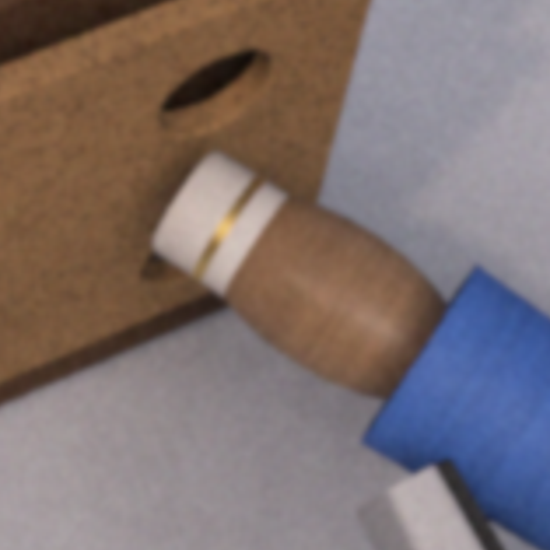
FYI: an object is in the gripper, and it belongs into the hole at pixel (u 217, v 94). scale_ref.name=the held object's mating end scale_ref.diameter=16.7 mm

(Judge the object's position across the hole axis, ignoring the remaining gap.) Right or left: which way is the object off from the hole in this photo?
It's off to the left.
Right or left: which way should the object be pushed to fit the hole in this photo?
It should be pushed to the right.
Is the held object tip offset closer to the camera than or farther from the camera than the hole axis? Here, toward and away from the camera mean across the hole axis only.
Farther
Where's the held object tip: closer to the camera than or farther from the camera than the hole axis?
Farther
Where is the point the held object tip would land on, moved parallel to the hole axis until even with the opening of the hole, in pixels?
[168, 172]
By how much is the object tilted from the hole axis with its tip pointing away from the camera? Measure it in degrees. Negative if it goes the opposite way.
-17
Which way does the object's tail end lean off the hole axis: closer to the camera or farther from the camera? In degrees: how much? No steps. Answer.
Farther, 17°
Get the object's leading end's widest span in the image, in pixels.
112 px
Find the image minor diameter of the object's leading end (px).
13 px
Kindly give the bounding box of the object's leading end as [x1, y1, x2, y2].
[152, 151, 214, 245]
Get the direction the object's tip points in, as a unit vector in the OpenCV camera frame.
[-0.82, -0.53, 0.22]
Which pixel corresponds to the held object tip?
[183, 198]
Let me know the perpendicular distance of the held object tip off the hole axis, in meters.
0.017 m
